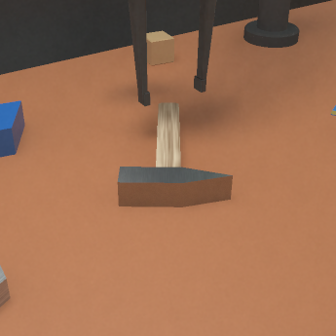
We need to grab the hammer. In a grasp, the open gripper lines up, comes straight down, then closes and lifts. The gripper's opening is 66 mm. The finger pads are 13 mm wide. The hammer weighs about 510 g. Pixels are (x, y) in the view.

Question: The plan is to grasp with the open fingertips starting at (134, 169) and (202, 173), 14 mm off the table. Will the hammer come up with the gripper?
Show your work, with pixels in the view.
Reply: Way in: clear.
The fingers overlap it by 6 mm from their tips.
Width at the pads: 24 mm
Once gripped, the pads press on it about 5° from head-on.
Weight: about 510 g
Center of mass: (164, 182), 18 mm horizontally from the middle of where it's gripped
The pads can hold that.
Answer: Yes.
